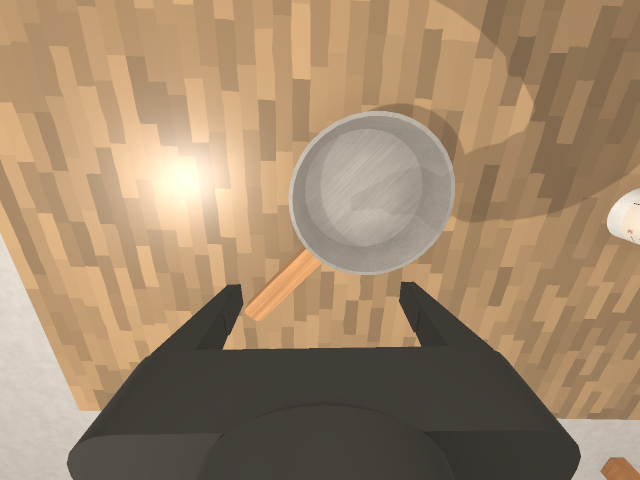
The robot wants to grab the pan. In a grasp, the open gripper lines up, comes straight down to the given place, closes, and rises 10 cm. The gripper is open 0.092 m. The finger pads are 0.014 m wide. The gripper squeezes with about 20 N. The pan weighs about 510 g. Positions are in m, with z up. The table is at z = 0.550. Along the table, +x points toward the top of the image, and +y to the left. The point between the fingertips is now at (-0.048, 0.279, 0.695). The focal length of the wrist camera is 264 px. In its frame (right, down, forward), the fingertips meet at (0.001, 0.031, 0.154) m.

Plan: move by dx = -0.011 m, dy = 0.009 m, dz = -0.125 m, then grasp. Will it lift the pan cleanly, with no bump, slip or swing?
No
